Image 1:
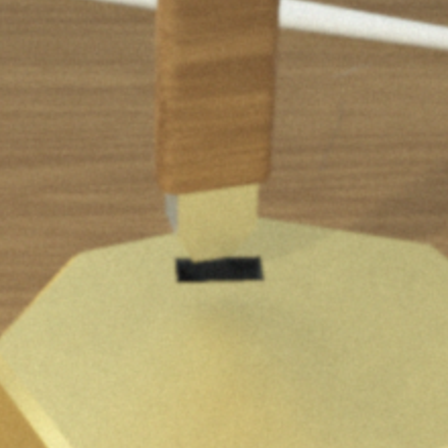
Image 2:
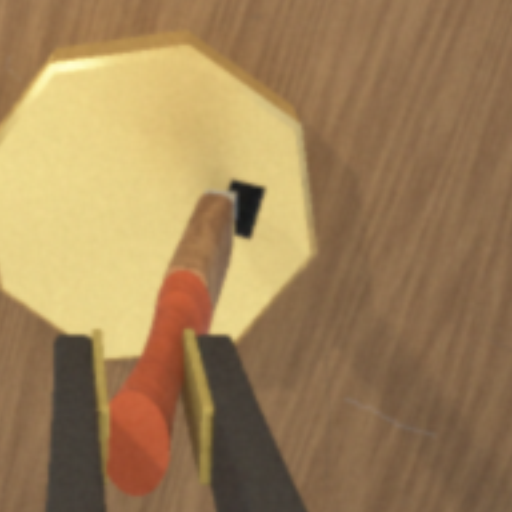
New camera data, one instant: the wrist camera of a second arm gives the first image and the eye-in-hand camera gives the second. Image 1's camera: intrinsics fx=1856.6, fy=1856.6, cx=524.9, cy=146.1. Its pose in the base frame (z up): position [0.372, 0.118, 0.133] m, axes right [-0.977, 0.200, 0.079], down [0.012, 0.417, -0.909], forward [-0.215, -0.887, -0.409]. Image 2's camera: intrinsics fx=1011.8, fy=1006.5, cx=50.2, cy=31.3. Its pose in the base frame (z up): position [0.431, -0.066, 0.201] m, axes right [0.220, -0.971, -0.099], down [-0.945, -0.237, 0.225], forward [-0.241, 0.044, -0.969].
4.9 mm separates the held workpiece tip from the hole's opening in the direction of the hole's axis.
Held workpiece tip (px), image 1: [209, 252]
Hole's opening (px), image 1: [219, 269]
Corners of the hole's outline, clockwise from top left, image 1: [177, 259], [257, 257], [261, 279], [179, 281]
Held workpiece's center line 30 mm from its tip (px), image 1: [216, 58]
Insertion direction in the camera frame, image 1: [-0.08, 0.91, 0.41]
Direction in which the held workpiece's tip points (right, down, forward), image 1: [-0.13, 0.81, 0.57]
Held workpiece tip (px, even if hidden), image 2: [223, 207]
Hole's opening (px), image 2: [241, 209]
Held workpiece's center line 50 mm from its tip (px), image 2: [178, 327]
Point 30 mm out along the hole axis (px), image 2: [256, 280]
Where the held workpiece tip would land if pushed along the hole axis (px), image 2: [221, 197]
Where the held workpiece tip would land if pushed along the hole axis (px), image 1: [209, 285]
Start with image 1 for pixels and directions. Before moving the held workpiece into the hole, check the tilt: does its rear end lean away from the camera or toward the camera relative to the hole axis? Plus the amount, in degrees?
Toward, 11.3°
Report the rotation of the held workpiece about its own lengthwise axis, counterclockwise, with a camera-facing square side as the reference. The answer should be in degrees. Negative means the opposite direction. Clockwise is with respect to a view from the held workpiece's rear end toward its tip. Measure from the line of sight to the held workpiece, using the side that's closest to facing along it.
16.6
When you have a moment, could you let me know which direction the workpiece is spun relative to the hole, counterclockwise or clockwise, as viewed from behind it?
Counterclockwise
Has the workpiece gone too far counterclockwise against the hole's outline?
Yes
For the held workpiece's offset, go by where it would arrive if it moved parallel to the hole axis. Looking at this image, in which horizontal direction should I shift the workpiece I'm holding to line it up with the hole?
To the right.
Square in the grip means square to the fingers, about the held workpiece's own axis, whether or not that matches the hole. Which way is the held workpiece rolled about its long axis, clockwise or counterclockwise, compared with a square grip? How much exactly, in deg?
Clockwise, 0.5°
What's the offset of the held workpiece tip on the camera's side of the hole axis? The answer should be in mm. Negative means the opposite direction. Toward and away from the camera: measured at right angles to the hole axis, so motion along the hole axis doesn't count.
4.3
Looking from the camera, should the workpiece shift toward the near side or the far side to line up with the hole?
Far side
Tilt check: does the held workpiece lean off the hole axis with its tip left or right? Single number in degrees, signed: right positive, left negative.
-1.2
